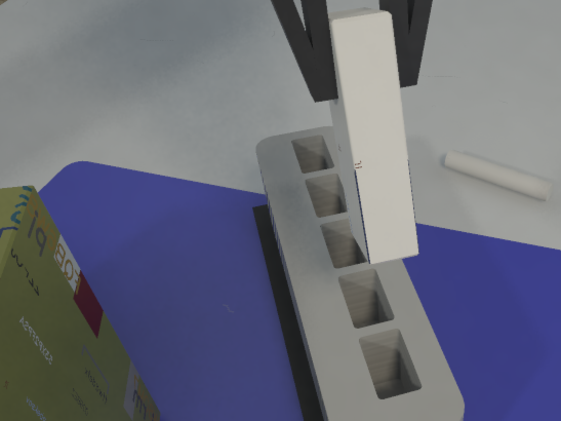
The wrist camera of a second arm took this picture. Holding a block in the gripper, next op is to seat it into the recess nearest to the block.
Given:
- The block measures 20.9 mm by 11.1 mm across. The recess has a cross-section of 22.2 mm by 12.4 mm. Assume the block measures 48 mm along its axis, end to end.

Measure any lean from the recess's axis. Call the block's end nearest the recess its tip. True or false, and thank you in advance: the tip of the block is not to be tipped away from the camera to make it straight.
False

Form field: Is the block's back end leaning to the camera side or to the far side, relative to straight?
The back end leans 20.5° to the far side.

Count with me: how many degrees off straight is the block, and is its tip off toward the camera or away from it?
20.5 degrees, toward the camera.

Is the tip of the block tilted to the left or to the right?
The tip is tilted to the right.
